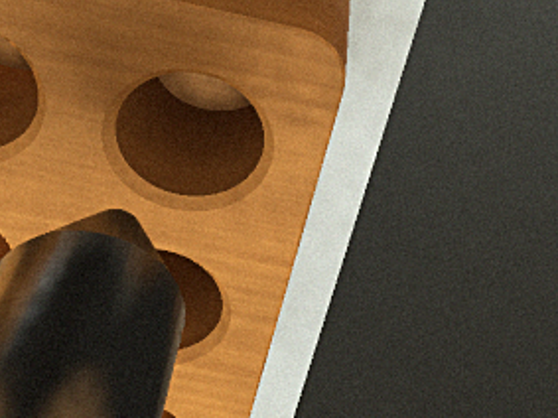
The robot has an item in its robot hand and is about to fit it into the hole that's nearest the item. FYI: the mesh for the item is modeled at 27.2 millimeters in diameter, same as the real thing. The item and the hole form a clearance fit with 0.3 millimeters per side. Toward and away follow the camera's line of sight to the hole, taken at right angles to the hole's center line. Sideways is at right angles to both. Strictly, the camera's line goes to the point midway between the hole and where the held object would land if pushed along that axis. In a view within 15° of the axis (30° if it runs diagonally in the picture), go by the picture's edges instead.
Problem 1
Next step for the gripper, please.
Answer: Shift the item 6.5 mm right and 1.8 mm away from the camera. Then slide it straight in.
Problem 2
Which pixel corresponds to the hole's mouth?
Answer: (188, 142)
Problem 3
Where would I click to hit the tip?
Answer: (117, 227)
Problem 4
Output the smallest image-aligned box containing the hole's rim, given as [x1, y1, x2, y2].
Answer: [112, 78, 263, 202]
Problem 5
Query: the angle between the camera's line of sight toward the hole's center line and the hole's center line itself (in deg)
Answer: 37°
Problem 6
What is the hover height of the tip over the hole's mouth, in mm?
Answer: 27.5 mm
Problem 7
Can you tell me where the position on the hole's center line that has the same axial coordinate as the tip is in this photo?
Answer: (154, 247)
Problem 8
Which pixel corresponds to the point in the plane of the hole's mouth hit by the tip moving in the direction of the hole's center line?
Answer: (156, 124)
